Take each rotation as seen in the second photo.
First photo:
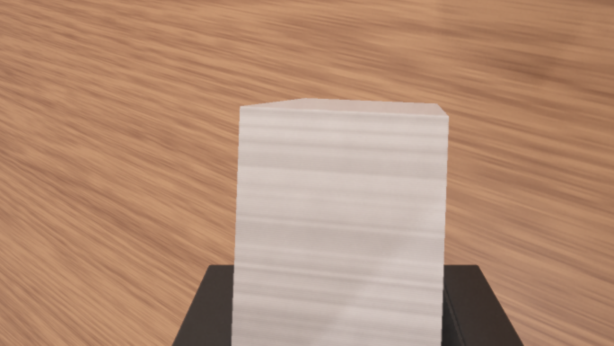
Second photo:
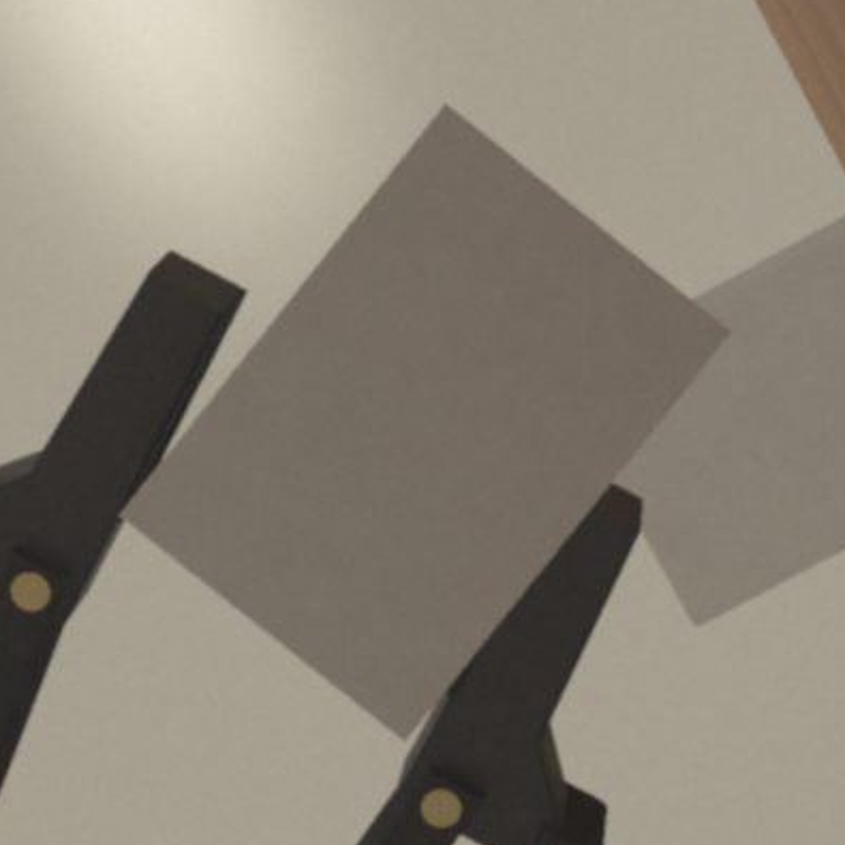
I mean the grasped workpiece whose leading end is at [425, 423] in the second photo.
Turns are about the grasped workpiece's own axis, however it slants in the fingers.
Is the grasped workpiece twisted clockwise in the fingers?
Yes
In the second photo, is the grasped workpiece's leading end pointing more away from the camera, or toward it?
Toward
